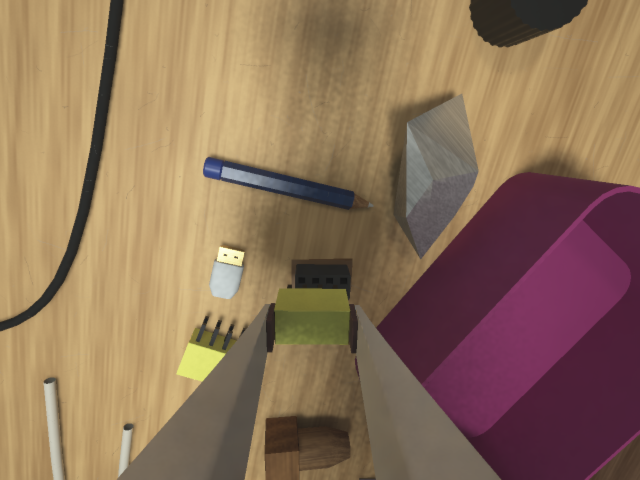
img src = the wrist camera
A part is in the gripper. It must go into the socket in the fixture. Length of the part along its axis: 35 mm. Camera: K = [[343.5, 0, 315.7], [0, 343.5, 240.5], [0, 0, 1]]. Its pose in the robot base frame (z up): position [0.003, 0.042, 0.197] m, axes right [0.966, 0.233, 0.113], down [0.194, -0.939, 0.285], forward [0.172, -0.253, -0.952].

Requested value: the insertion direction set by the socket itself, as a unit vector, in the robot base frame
[0.09, 0.02, -1.00]
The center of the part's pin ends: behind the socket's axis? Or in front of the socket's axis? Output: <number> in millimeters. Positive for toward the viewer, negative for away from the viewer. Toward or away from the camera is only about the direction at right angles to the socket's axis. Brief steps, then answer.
Leading end at (312, 293), socket at (322, 287)
Gap along the axis ≈ 11.4 mm
Pushed straight in, it lands at (312, 284)
Its miss has a component of 3.3 px toward the viewer
Scale that way ≈ 1.62 px/mm
Offset = 3.3 / 1.62 = 2.0 mm
Answer: 2.0
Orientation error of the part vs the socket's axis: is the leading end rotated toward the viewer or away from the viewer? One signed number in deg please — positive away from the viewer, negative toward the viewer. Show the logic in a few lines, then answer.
If it were straight, the part would be seen about 25° from end-on
It's seen about 26° from end-on
Its back end leans 26 - 25 = 1° away from the viewer, so its leading end points toward the viewer
Answer: -1
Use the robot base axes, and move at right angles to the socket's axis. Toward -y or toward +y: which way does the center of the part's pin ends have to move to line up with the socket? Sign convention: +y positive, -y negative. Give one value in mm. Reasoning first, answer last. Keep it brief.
Move to the right ≈ 5.8 mm, along [0.96, 0.28, 0.09]
Move away from the viewer ≈ 2.1 mm, along [0.28, -0.96, 0.01]
y: 5.8 × 0.28 + 2.1 × -0.96 = -0.4 mm
Answer: -0.4
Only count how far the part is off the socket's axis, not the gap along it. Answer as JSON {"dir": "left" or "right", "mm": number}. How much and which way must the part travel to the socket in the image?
{"dir": "right", "mm": 5.8}
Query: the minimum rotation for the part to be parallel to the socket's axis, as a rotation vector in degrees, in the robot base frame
[-1, 1, 0]
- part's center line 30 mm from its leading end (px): (312, 322)
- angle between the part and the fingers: 0°
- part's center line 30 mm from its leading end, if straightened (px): (312, 322)
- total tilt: 1°
